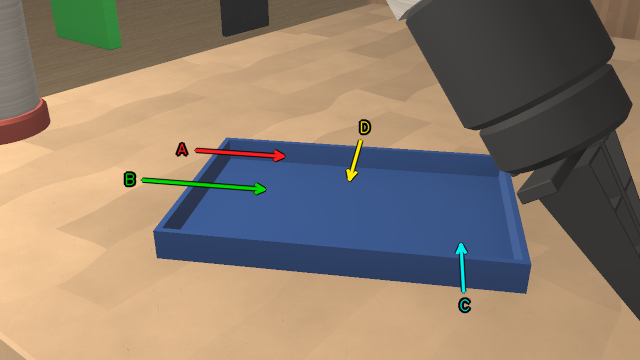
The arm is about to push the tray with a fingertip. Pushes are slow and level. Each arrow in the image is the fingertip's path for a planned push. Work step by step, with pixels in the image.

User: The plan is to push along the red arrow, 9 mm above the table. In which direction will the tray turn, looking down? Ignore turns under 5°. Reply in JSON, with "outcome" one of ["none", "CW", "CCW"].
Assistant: Center of mass: (349, 208)
Path: (196, 150) to (283, 156)
Looking along the push, its line passes 69 mm left of the center of mass.
Pushing on the left turns it clockwise.
Answer: {"outcome": "CW"}
